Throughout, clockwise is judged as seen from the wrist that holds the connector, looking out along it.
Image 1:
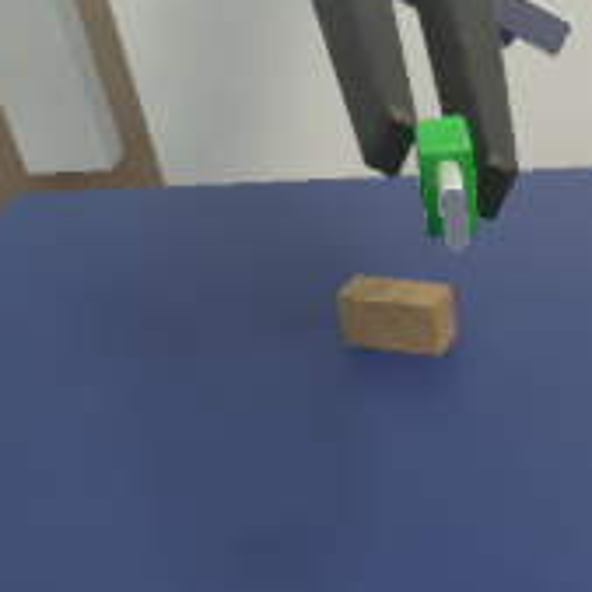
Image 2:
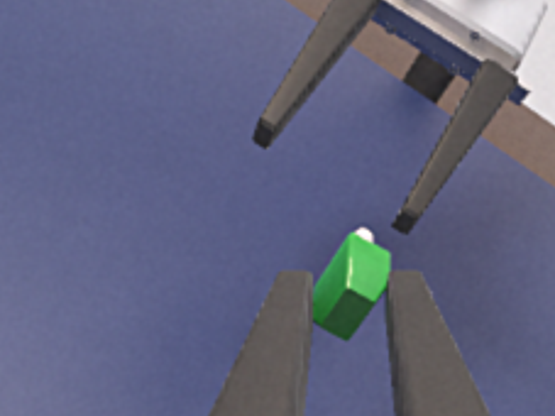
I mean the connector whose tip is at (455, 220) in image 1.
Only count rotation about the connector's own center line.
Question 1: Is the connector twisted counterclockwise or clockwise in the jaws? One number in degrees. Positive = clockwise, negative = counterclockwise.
30.9
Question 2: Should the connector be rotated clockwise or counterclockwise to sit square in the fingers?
Counterclockwise
